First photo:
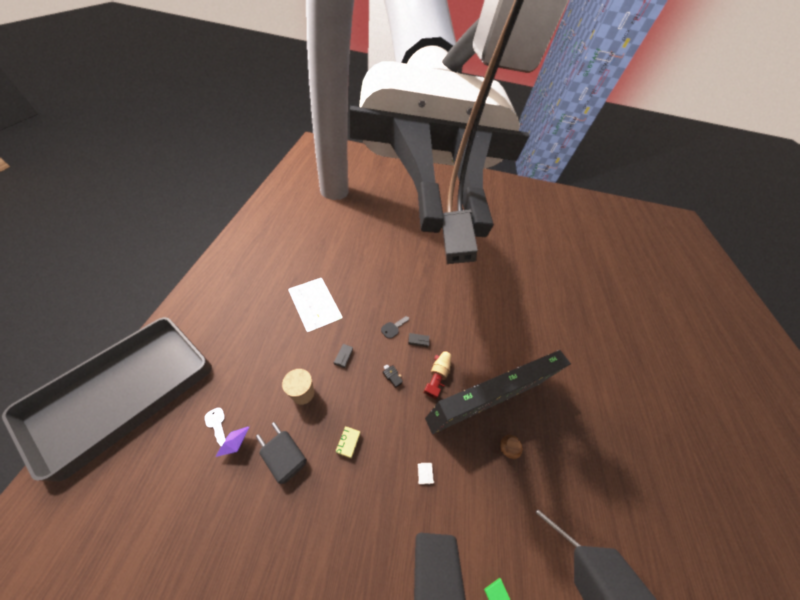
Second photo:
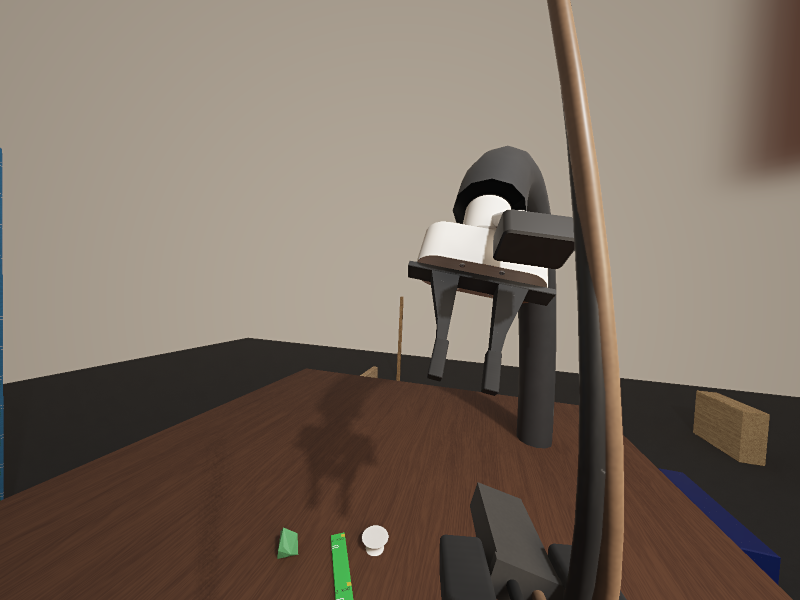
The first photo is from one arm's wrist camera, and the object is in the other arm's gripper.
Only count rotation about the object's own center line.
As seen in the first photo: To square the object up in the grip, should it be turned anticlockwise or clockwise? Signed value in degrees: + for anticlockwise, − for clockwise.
-17

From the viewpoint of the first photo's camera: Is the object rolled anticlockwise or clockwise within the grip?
anticlockwise

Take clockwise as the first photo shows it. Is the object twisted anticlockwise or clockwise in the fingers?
anticlockwise
